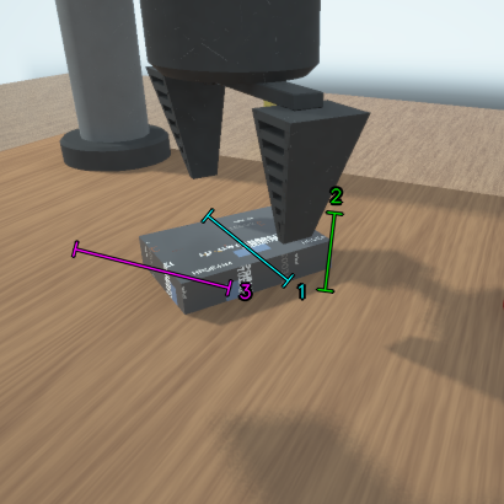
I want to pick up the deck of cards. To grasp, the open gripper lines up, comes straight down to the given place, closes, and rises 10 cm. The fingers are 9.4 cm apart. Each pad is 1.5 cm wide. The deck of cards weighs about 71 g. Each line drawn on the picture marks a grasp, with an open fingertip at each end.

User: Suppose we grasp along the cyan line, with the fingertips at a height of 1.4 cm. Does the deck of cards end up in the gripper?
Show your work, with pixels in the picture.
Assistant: Open fingertips: [207, 215] and [288, 280]
Way in: clear.
The fingers overlap it by 0.4 cm from their tips.
Width at the pads: 6.0 cm
Once gripped, the pads press on it head-on.
Weight: about 71 g
Center of mass: [236, 252], 0.3 cm horizontally from the middle of where it's gripped
The pads can hold that.
Answer: Yes.
